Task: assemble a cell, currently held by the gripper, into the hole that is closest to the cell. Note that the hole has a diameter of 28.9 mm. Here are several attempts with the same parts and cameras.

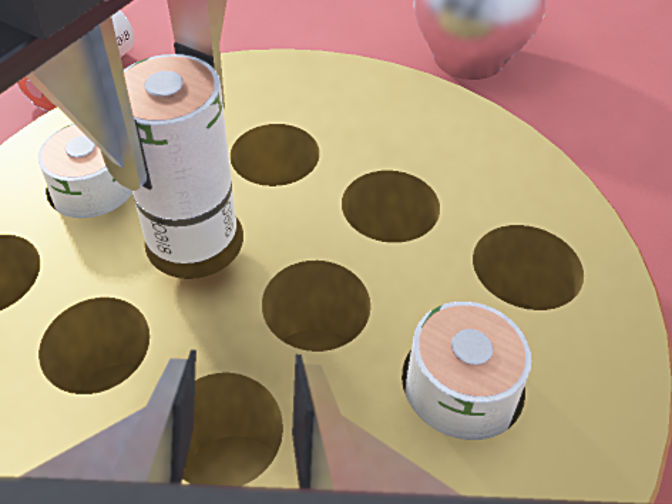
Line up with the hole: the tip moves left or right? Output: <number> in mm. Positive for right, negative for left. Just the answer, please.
1

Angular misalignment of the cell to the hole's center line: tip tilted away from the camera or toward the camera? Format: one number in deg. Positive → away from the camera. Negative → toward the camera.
0

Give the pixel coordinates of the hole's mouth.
(194, 238)

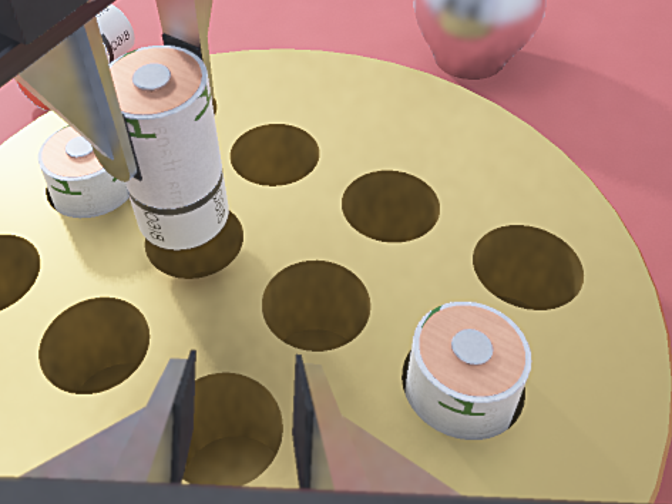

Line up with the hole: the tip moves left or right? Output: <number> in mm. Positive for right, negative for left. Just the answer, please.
2

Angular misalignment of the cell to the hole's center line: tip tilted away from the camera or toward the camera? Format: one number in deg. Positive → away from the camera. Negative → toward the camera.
3

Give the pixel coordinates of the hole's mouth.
(194, 238)

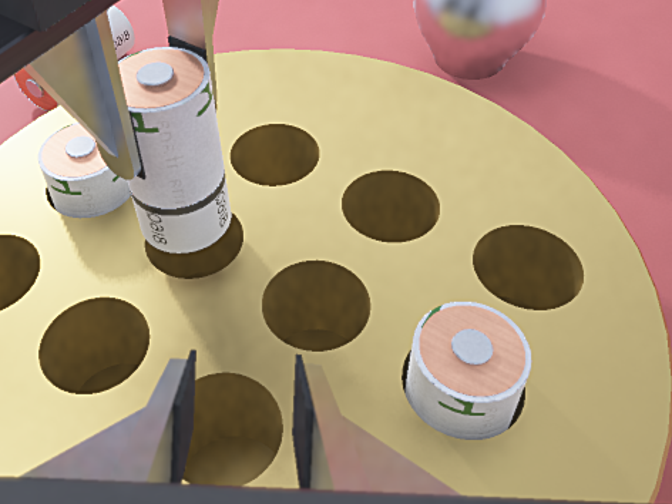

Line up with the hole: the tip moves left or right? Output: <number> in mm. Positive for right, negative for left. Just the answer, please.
1

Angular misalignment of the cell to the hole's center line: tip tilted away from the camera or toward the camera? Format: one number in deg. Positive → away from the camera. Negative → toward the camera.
-2

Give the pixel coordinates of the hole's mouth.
(194, 238)

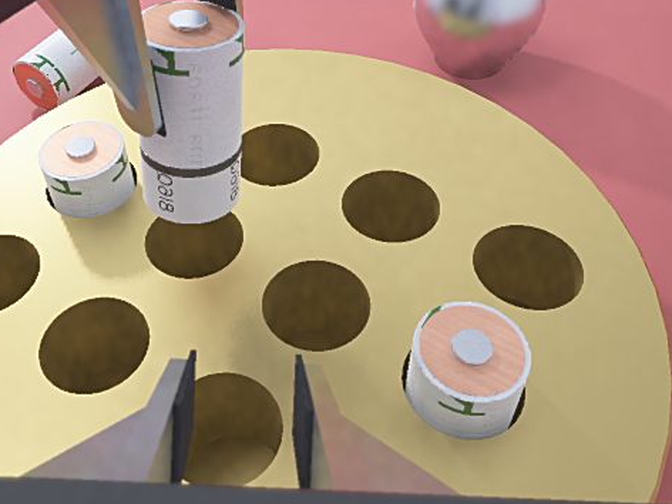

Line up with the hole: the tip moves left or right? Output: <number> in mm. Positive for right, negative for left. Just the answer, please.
-2

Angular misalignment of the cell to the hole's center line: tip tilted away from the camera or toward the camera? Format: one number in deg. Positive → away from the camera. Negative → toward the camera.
-7

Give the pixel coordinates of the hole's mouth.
(194, 238)

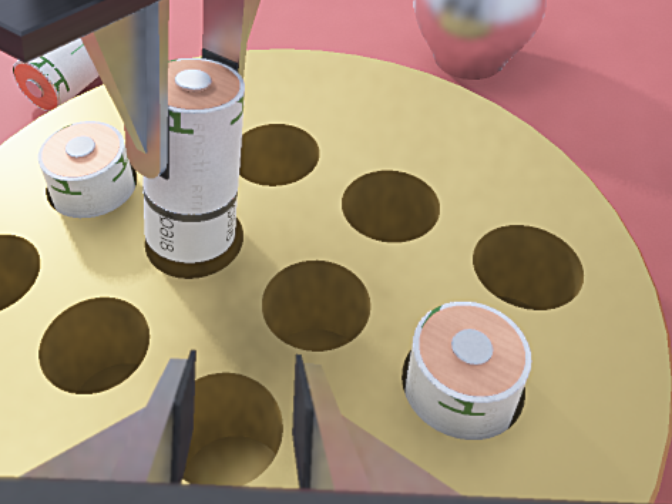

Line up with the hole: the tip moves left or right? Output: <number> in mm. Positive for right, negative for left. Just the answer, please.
1

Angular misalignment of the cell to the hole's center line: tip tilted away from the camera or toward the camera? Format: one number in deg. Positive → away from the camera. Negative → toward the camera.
-6

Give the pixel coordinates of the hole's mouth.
(194, 238)

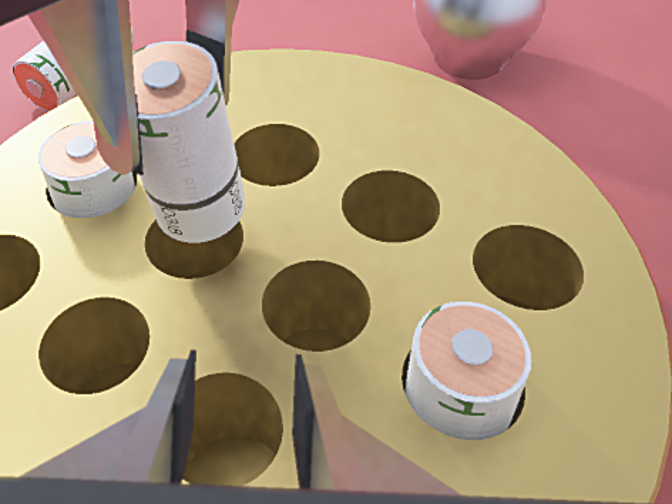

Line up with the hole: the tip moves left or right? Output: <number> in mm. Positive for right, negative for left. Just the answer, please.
-3

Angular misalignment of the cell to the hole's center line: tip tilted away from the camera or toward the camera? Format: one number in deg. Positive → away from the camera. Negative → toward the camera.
5

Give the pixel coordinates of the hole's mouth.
(194, 238)
